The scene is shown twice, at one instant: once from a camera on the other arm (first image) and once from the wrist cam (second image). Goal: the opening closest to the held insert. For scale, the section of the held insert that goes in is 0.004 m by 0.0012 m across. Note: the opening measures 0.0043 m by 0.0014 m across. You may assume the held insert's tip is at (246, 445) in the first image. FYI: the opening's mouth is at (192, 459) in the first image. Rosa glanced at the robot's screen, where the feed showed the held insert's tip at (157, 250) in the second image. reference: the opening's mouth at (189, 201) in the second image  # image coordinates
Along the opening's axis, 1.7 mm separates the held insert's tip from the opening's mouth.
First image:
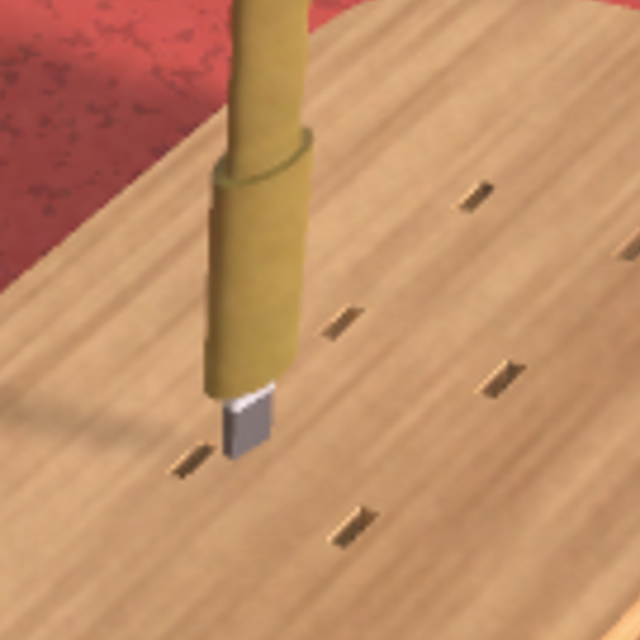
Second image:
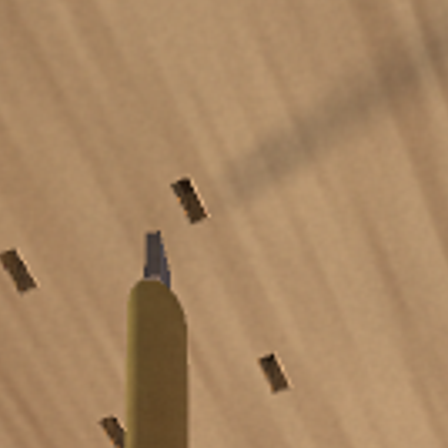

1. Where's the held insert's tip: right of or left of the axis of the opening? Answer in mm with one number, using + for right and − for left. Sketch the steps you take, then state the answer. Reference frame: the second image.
Leading end at (157, 250), opening at (189, 201)
Gap along the axis ≈ 1.7 mm
Pushed straight in, it lands at (154, 238)
Its miss has a component of 42.1 px left
Scale that way ≈ 12.66 px/mm
Offset = 42.1 / 12.66 = 3.3 mm
=> -3.3

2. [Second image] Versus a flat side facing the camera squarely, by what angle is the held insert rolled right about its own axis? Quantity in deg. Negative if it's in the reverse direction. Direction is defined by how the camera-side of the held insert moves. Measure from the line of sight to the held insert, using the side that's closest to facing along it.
-11

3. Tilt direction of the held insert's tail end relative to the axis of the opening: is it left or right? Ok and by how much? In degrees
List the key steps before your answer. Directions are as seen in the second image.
Leading end at (157, 250)
10 mm back along its center line: (157, 336)
If it were straight, that would be at (173, 331)
The difference has a component of 16.9 px left
At about 13.36 px/mm, that's 16.9 / 13.36 = 1.3 mm
Its tail end leans asin(1.3 / 10) = 7° that way, so its leading end points right
=> Left, 7°

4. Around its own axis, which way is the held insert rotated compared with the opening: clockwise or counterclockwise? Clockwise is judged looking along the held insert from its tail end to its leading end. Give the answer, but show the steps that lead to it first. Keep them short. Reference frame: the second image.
Across its leading end, its midline runs from (149, 251) to (164, 249)
Matched to the opening, that would run from (150, 253) to (164, 248)
So it's rolled about 11° clockwise
=> Clockwise

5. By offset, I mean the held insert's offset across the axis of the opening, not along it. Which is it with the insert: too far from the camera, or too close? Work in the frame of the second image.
Too far from the camera, 2.8 mm.

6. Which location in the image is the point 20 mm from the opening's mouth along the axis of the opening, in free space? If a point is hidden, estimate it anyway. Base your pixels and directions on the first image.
(171, 259)

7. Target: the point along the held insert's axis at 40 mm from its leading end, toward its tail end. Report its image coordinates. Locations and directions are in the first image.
(270, 24)

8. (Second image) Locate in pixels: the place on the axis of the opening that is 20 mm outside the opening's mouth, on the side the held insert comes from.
(228, 367)

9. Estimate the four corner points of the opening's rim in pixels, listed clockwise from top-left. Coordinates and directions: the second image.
(171, 184), (188, 177), (208, 217), (191, 224)

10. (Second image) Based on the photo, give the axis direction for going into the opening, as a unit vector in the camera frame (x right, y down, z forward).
[-0.12, -0.68, 0.72]

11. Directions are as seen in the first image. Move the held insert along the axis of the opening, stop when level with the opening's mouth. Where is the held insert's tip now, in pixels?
(247, 461)
